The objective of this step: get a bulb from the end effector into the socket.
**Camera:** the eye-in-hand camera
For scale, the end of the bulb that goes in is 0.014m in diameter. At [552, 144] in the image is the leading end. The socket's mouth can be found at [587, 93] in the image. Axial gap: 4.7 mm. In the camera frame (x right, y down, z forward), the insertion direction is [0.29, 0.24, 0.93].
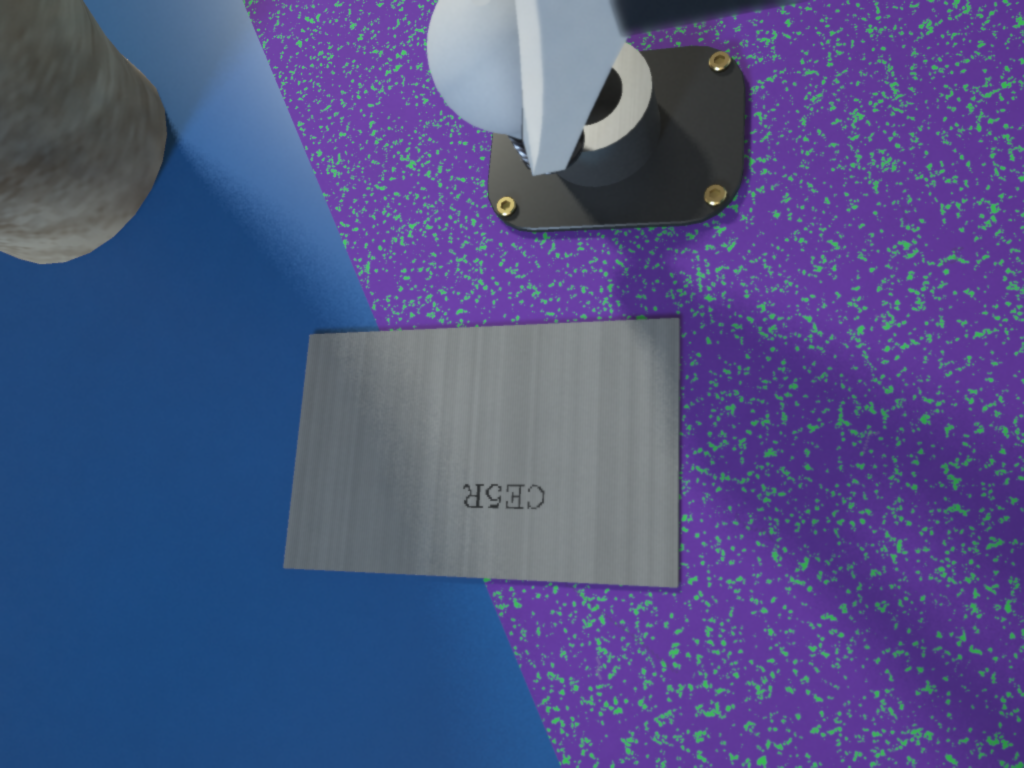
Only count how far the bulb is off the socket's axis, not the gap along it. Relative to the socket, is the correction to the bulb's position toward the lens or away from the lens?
Away from the lens
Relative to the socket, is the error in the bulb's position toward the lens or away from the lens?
Toward the lens
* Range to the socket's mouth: 18.0 cm
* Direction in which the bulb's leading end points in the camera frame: [0.29, 0.24, 0.93]
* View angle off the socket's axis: 35.6°
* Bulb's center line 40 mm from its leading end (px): [489, 9]
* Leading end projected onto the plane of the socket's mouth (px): [557, 156]
